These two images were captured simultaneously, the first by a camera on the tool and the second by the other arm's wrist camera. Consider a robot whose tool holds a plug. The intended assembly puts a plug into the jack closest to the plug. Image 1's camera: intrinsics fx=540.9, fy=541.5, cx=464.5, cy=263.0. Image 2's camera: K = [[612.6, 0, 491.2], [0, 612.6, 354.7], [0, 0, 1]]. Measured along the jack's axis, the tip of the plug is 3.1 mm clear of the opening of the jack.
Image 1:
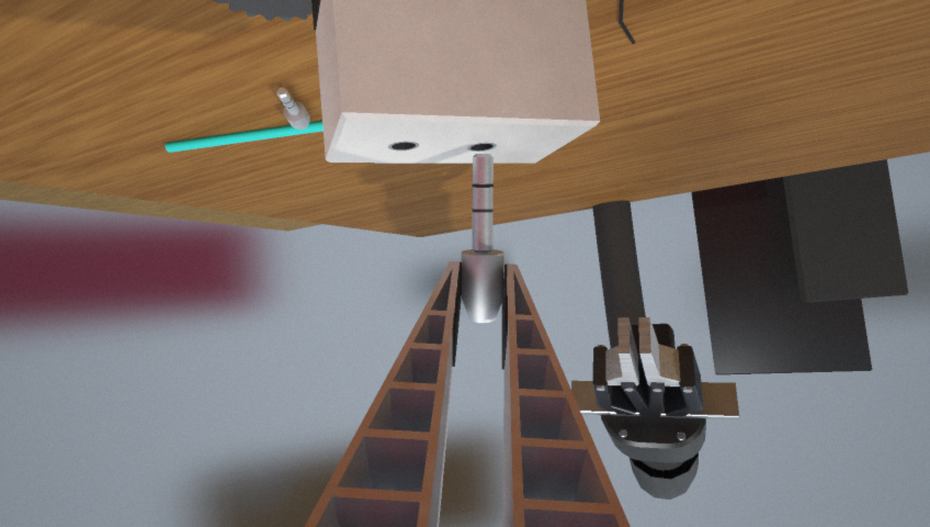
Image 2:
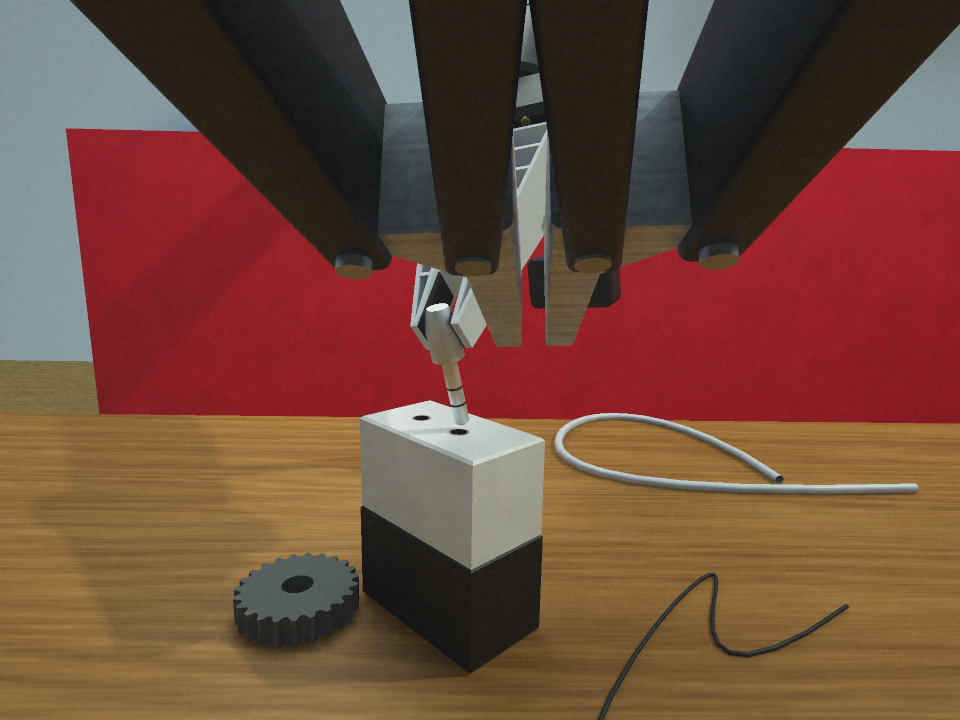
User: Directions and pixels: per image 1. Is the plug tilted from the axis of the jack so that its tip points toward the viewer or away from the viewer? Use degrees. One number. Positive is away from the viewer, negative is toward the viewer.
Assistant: -14.3
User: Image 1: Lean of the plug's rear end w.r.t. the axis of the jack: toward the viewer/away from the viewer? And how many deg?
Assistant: Away, 14.3 deg
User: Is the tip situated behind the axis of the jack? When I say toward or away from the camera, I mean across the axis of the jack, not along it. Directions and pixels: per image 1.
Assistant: No
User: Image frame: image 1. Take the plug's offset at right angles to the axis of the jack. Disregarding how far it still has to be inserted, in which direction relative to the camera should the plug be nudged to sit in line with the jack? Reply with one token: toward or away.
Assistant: away
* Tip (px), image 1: (482, 153)
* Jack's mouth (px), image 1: (481, 147)
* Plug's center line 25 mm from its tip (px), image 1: (482, 236)
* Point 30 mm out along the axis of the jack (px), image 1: (491, 243)
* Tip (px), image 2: (462, 422)
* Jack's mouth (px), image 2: (458, 432)
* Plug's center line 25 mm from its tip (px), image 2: (450, 369)
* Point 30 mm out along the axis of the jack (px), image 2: (459, 361)
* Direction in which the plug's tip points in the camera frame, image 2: [0.17, 0.91, 0.39]
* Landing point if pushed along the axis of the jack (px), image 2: (462, 429)
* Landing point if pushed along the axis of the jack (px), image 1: (481, 143)
